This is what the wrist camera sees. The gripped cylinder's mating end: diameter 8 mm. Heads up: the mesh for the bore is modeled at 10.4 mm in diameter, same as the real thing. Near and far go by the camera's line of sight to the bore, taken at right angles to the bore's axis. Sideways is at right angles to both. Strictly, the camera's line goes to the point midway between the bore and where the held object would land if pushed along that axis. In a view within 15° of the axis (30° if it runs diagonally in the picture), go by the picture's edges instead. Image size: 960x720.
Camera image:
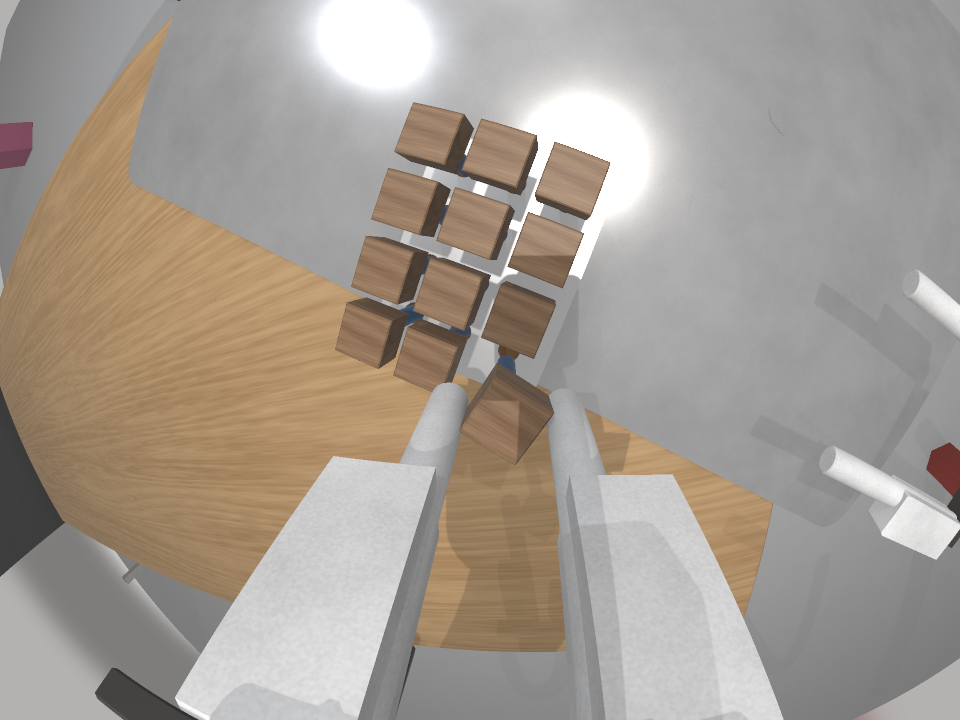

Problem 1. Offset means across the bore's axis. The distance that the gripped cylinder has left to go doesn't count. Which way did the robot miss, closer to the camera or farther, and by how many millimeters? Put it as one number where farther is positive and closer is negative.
+3 mm
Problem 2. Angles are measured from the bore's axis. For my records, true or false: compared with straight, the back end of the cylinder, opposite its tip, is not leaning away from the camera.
True
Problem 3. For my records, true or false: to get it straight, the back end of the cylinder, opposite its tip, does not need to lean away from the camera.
False
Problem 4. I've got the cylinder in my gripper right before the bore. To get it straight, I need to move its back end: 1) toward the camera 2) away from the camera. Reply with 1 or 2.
2
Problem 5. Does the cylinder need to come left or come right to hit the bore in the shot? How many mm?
Left, 1 mm
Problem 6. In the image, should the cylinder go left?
Yes
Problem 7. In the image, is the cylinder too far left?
No
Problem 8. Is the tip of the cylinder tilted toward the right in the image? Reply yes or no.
no
